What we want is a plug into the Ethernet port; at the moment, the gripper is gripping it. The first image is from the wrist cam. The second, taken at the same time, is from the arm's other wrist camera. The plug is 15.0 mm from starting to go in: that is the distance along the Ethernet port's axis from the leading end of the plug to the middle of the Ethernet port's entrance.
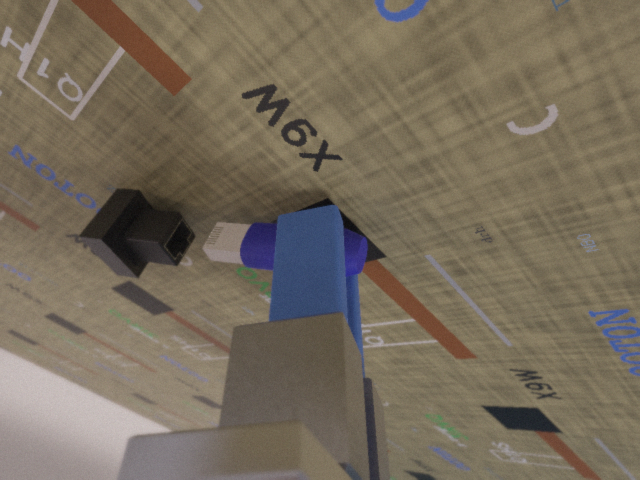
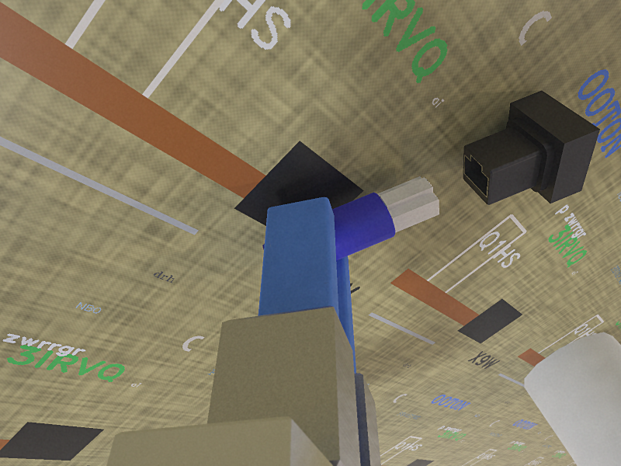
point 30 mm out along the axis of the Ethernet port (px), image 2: (385, 212)
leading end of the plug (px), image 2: (430, 194)
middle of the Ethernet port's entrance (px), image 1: (178, 239)
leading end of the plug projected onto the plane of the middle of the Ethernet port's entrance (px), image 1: (178, 237)
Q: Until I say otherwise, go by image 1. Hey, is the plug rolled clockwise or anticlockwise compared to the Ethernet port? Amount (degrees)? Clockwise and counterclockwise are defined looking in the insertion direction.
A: 0°
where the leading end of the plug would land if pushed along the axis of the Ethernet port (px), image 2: (474, 176)
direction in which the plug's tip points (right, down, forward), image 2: [0.92, -0.38, 0.03]
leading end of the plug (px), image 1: (213, 241)
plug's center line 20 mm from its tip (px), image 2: (369, 219)
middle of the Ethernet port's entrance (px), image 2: (475, 175)
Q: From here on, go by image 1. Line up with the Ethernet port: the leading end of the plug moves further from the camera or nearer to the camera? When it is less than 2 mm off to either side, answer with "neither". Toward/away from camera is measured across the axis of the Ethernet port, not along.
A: neither
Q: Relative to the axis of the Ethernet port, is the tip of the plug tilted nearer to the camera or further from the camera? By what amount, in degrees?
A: 0°
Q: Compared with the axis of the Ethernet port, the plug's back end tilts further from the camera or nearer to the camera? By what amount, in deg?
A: 0°
